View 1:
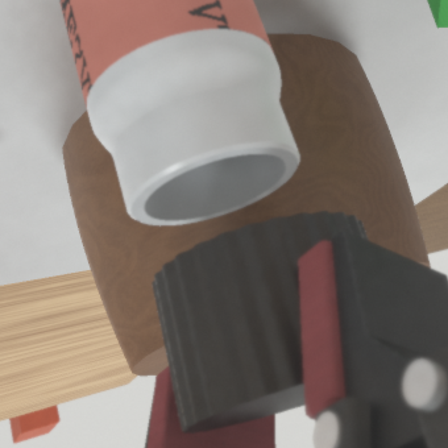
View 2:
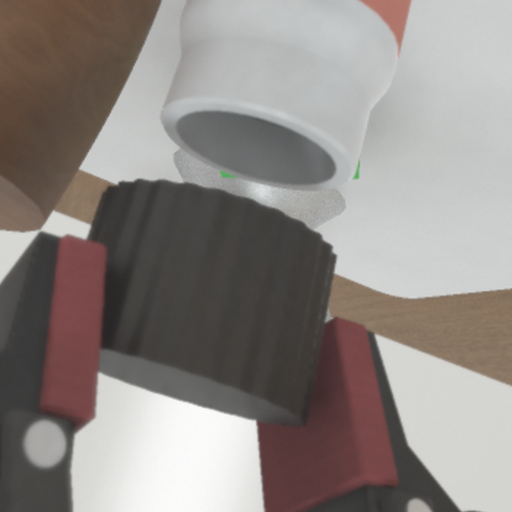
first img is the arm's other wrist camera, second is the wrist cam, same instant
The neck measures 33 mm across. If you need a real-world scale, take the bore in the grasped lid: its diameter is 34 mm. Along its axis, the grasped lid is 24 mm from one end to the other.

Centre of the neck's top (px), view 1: (216, 189)
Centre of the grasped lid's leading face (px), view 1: (259, 258)
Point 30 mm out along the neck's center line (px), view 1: (269, 352)
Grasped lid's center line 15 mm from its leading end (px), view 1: (283, 341)
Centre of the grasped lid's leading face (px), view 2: (215, 232)
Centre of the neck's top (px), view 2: (254, 150)
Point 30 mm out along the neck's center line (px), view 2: (199, 331)
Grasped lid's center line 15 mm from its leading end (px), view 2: (191, 323)
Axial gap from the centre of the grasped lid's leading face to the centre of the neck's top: 14 mm
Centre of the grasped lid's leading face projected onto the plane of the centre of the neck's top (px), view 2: (239, 154)
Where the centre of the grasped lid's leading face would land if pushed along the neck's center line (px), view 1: (236, 188)
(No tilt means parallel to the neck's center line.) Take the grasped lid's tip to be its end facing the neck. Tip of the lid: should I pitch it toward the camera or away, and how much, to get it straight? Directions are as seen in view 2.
Toward, 3.3°
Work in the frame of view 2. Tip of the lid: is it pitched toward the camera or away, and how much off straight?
Away, 3.3°
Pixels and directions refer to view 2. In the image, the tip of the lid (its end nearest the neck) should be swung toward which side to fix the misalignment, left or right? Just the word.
right
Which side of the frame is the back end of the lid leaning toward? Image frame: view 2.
Right
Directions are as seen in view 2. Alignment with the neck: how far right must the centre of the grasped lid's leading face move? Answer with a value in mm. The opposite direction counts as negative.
2
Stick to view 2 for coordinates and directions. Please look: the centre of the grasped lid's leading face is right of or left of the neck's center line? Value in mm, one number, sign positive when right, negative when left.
-2
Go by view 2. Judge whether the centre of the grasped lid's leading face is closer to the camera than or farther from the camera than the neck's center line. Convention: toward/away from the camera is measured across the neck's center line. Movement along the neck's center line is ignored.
Farther
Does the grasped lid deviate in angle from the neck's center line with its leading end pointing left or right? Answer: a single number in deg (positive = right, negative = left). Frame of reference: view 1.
2.7
